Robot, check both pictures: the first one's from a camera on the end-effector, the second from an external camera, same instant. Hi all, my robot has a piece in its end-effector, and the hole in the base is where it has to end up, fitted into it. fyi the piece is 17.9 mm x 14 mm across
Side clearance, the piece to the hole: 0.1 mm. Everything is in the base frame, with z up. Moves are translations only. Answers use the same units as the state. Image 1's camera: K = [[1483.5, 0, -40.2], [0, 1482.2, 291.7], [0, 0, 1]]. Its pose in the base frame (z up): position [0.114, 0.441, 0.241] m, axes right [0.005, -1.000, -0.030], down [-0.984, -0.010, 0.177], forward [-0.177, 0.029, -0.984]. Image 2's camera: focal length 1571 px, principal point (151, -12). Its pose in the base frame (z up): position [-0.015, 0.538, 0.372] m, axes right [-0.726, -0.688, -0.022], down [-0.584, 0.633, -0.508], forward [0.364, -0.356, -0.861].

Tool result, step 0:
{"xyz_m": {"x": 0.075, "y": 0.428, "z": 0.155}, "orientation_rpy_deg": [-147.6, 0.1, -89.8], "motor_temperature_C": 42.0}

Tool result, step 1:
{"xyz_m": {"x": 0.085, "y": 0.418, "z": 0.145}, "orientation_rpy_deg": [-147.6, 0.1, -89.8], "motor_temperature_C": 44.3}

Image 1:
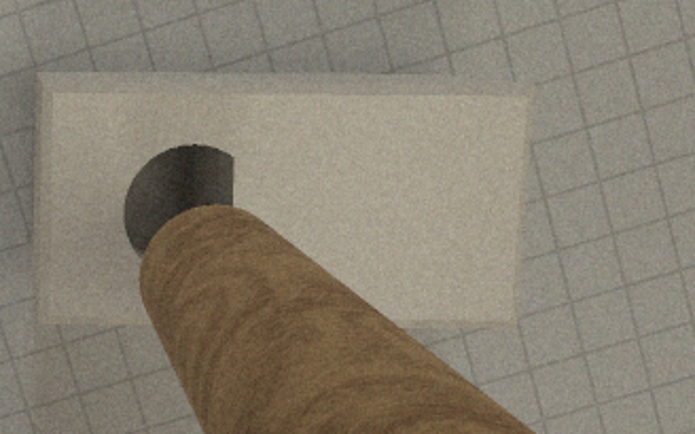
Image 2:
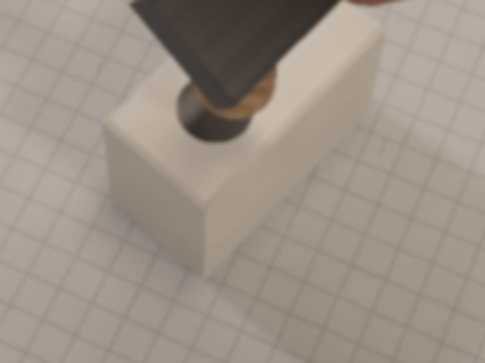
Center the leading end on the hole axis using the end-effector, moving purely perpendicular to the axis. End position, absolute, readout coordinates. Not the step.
{"x": 0.090, "y": 0.418, "z": 0.145}

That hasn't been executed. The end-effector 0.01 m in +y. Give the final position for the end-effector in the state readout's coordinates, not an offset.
{"x": 0.085, "y": 0.428, "z": 0.145}

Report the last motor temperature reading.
44.3 C
